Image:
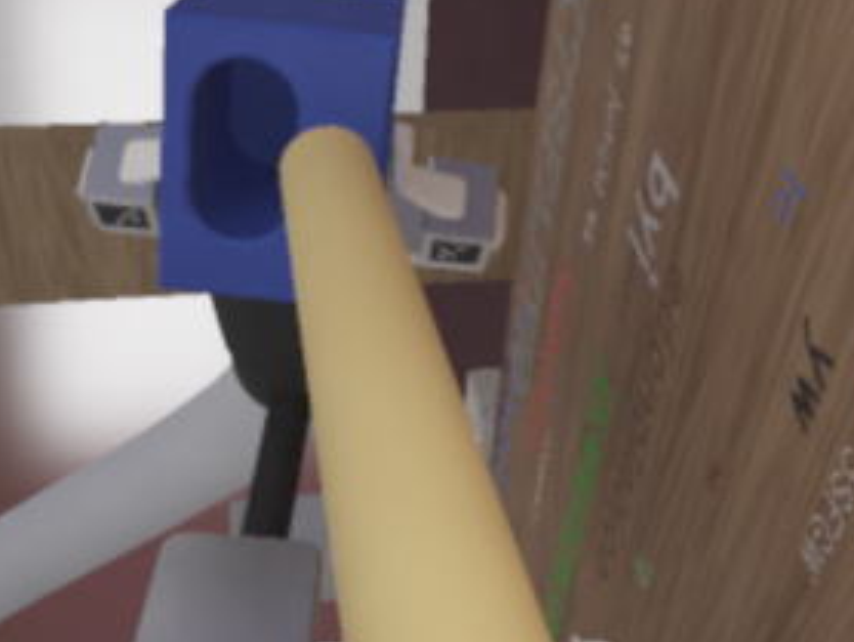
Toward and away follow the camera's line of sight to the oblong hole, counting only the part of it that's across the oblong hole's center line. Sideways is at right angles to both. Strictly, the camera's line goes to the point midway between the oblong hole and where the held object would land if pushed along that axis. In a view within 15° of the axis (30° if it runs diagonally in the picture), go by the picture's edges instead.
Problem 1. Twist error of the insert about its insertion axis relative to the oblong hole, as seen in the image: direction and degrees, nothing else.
counterclockwise 15°
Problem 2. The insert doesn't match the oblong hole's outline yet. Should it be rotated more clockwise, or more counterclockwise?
It should be rotated more clockwise.
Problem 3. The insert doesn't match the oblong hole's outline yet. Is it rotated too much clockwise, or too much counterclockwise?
It's rotated too much counterclockwise.
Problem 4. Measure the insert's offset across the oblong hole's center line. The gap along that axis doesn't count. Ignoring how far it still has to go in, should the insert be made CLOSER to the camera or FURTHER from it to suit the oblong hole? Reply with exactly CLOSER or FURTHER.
CLOSER
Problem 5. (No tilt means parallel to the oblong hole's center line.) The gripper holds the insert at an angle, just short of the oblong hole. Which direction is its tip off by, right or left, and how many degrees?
Left, 10 degrees
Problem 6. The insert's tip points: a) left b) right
a
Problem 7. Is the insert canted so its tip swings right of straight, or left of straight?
Left
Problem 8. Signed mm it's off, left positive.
-19.9 mm
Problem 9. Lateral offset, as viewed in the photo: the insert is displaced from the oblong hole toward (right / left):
Right
